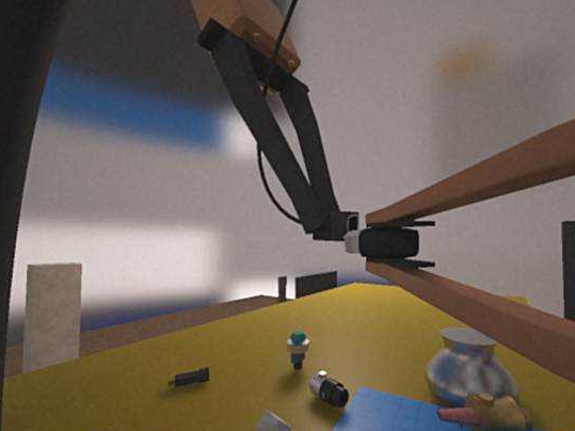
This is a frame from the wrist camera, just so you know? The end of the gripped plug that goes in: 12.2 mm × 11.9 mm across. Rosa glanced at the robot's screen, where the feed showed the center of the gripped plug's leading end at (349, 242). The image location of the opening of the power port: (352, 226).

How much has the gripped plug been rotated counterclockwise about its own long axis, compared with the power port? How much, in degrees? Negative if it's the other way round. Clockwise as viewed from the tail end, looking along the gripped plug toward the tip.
6.7
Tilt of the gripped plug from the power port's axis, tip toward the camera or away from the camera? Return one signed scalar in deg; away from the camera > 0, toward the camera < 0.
-1.6
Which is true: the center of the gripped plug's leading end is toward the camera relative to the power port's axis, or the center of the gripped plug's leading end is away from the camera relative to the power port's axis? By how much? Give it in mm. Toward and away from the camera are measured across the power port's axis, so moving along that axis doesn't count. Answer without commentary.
Toward, 6.0 mm
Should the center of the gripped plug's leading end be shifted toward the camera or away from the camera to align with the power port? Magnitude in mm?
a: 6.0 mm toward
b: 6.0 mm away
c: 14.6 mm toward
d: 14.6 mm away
b
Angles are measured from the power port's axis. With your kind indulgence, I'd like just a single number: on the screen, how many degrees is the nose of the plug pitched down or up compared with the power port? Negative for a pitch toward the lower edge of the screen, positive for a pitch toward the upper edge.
-2.1°
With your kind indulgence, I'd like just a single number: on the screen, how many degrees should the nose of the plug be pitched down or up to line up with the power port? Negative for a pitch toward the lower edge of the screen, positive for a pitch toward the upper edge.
+2.1°
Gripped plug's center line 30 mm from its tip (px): (402, 242)
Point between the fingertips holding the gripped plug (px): (375, 242)
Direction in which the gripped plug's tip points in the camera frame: [-0.85, 0.00, 0.53]
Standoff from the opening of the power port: 1.0 mm
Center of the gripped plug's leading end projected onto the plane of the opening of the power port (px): (347, 242)
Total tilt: 2.6°
